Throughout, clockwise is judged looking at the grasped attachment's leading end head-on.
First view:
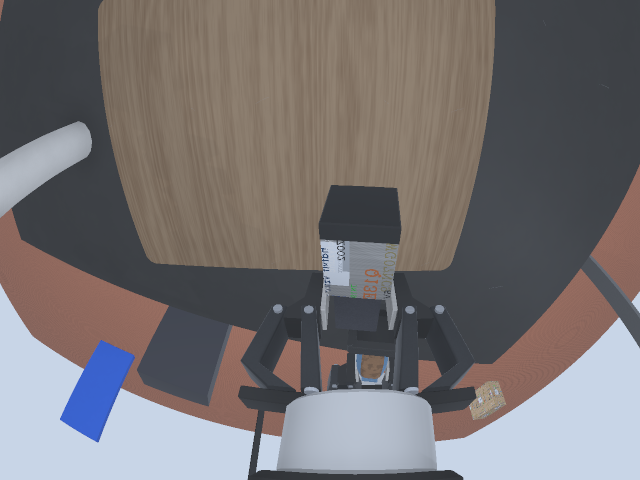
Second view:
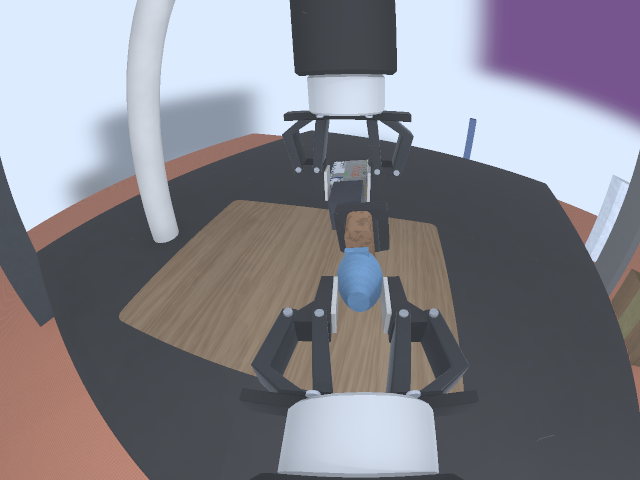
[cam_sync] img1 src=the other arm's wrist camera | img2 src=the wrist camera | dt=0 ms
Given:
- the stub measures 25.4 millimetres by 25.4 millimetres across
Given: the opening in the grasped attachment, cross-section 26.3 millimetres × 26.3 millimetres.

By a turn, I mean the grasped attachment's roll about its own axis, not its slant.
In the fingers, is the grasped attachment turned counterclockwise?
no
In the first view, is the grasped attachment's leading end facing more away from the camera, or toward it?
toward
